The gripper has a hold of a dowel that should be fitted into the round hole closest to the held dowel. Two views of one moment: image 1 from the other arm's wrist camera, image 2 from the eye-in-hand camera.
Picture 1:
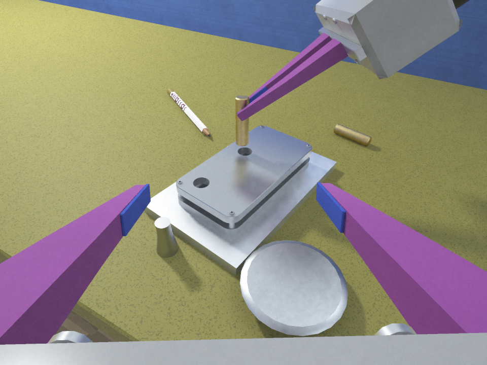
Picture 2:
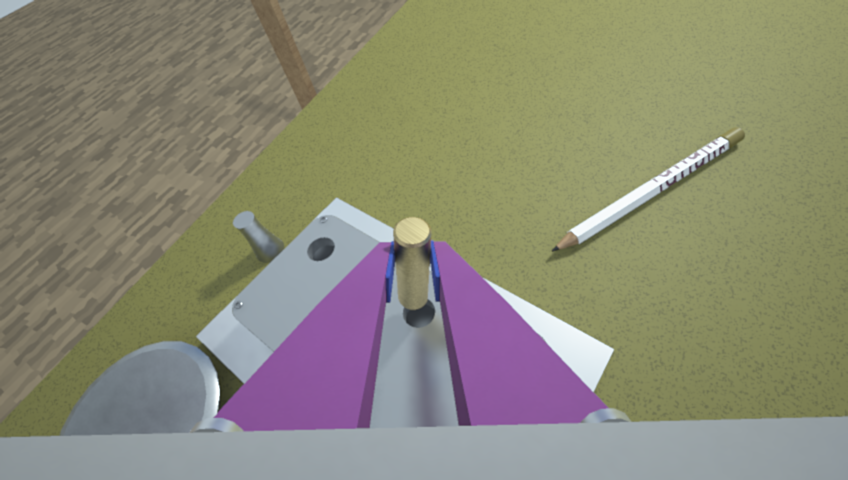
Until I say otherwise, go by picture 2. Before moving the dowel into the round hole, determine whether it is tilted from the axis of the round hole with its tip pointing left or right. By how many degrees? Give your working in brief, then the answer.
Tip at [413, 296]
30 mm back along its center line: [412, 259]
If it were straight, that would be at [400, 261]
The difference has a component of 12.6 px right
At about 2.7 px/mm, that's 12.6 / 2.7 = 4.7 mm
Its rear end leans asin(4.7 / 30) = 9° that way, so its tip points left
Answer: left, 9 degrees

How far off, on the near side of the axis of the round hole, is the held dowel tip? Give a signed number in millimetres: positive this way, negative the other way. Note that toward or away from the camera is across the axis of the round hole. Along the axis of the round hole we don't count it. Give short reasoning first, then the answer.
Picture 2: tip at [413, 296], round hole at [418, 312]
Picture 1: tip at [242, 143], round hole at [244, 151]
Let g be the gap along the axis, d the offset away from picture 2's camera, and s the offset to the right in picture 2
s ≈ -0.2 mm
In picture 2 it looks 7.0 mm out along the axis: 0.42 g + 0.91 d = 7.0
In picture 1 it looks 7.6 mm out along the axis: 0.82 g - 0.19 d + 0.54 s = 7.6
Solving: g = 10.1 mm, d = 3.0 mm
Answer: -3.0
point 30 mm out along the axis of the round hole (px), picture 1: [245, 126]
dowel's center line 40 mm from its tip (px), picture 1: [242, 105]
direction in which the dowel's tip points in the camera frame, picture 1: [0.00, 0.85, 0.52]
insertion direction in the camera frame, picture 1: [-0.03, 0.76, 0.65]
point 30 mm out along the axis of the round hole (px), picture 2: [407, 281]
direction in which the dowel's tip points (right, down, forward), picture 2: [-0.02, 0.59, 0.81]
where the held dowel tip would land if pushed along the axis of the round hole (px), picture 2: [416, 306]
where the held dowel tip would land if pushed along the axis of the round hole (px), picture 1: [242, 152]

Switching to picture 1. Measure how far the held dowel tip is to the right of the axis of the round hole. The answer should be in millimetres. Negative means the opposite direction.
-2.9

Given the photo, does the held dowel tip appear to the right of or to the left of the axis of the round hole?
left
